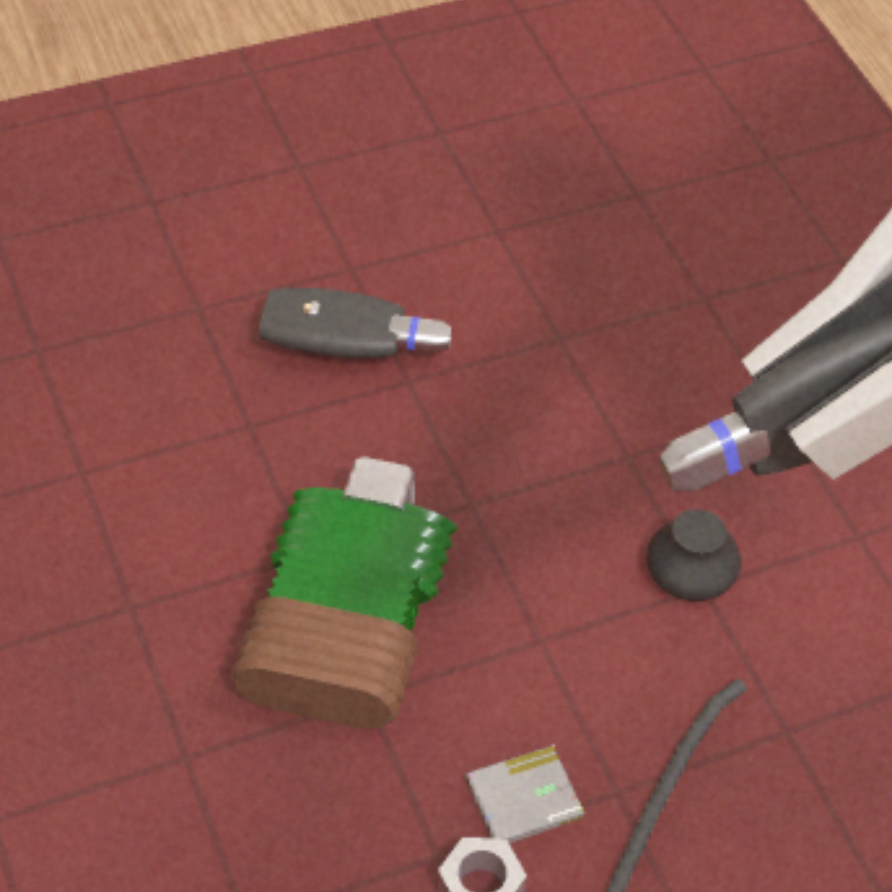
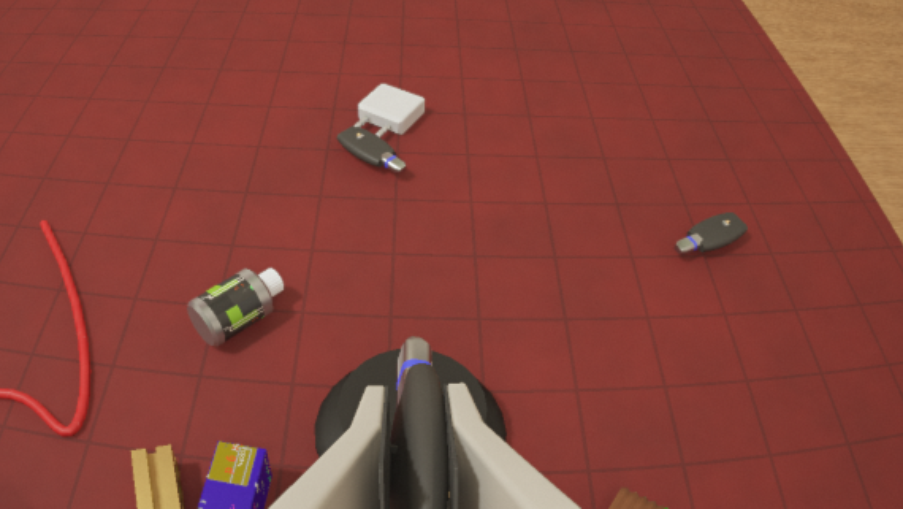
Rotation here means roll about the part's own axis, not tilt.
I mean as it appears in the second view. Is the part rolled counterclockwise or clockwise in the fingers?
clockwise

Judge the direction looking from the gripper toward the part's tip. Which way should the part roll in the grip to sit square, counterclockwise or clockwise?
counterclockwise

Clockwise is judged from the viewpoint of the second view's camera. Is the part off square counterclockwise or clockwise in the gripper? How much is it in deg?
clockwise, 15°

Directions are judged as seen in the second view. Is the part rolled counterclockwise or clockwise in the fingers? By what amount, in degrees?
clockwise, 15°
